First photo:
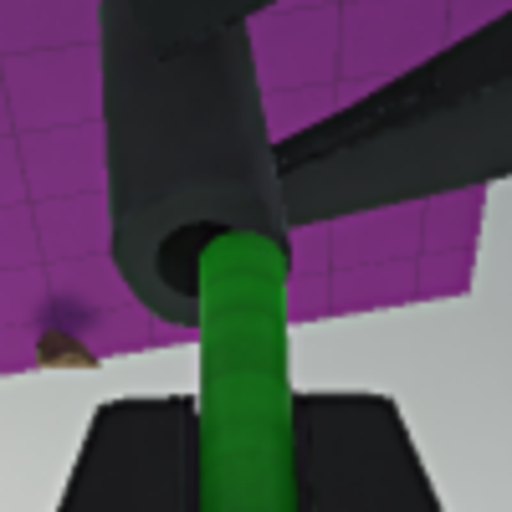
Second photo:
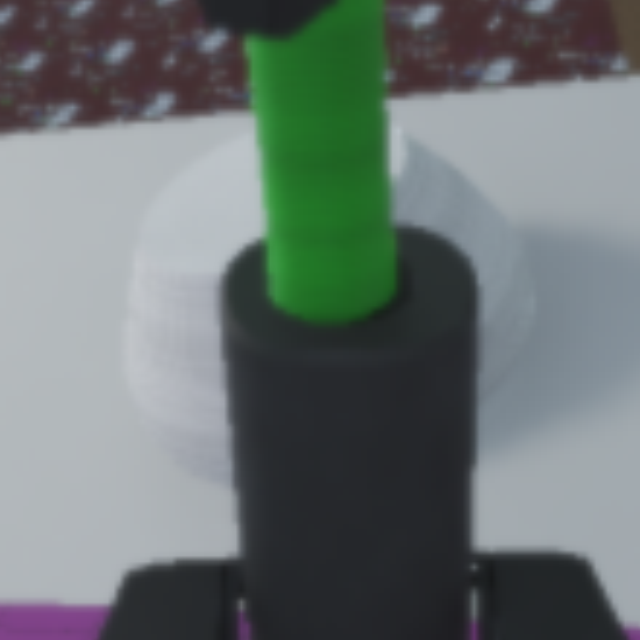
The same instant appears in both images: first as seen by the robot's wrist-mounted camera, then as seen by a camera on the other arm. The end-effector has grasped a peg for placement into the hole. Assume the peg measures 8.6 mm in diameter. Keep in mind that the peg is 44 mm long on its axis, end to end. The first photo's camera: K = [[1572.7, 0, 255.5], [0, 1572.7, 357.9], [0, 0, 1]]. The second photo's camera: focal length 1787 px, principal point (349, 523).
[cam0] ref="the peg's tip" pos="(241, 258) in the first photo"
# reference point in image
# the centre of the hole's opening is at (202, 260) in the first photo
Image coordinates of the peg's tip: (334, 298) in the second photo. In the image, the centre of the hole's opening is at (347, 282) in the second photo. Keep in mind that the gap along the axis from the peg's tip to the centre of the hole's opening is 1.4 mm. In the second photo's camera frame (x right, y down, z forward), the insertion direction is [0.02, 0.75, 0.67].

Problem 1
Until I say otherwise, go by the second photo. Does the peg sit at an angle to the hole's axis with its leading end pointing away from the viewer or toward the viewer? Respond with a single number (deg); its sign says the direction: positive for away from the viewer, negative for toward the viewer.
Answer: -6

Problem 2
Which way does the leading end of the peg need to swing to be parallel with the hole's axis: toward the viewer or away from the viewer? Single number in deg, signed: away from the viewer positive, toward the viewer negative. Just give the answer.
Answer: 6

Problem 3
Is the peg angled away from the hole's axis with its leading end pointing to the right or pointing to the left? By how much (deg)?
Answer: 2° right

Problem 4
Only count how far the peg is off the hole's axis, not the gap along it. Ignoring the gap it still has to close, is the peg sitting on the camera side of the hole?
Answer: Yes
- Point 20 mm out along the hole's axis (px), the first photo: (219, 387)
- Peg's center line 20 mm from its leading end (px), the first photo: (245, 399)
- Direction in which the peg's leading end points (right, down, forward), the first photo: [-0.02, -0.70, 0.71]
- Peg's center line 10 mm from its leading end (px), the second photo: (324, 164)
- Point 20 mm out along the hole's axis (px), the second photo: (339, 20)
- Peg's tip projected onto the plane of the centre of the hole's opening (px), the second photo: (334, 314)
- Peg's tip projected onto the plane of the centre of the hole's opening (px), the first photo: (240, 251)

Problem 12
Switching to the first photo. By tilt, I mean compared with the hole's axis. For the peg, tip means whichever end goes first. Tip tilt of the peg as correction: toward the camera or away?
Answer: As correction, the tip should be tilted 4° away from the camera.

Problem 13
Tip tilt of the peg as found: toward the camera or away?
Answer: As found, the tip is tilted 4° toward the camera.
